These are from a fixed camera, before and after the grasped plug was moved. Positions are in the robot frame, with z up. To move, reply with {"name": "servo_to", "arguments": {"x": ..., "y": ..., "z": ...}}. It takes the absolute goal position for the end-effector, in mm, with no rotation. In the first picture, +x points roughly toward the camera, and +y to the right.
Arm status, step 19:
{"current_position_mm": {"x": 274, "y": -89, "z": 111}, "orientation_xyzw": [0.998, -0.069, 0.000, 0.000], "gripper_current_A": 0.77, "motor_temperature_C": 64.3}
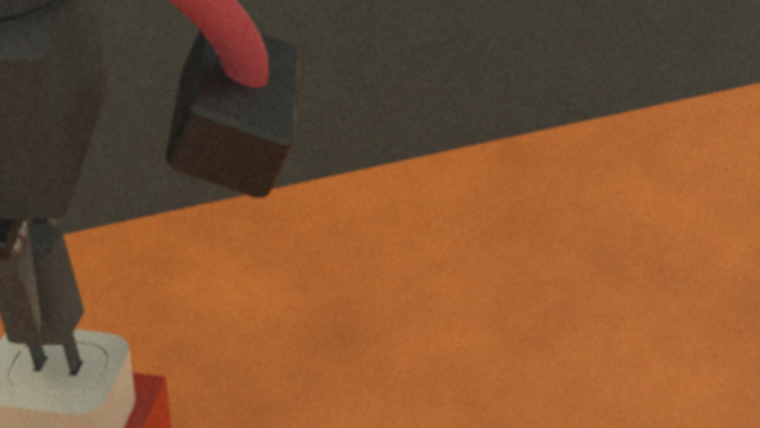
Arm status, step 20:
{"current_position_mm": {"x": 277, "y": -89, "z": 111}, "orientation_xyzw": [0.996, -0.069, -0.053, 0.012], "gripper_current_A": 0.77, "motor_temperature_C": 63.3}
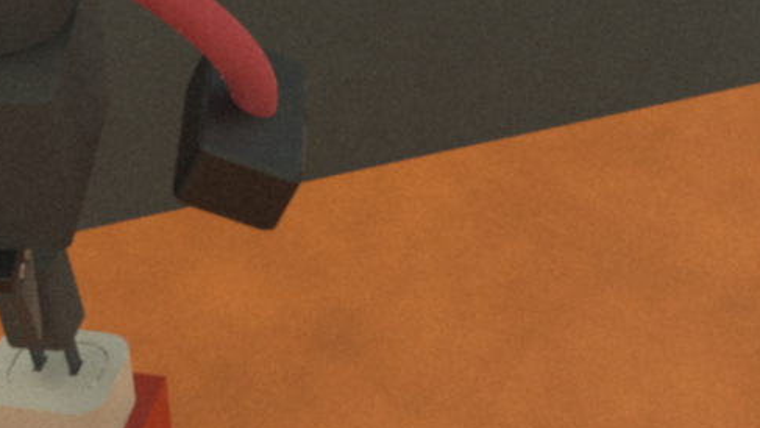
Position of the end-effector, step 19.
{"x": 274, "y": -89, "z": 111}
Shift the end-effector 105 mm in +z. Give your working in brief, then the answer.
Now at {"x": 277, "y": -89, "z": 111}
Move by {"x": 0, "y": 0, "z": 105}
x: 277 + 0 = 277
y: -89 + 0 = -89
z: 111 + 105 = 216
Answer: {"name": "servo_to", "arguments": {"x": 277, "y": -89, "z": 216}}
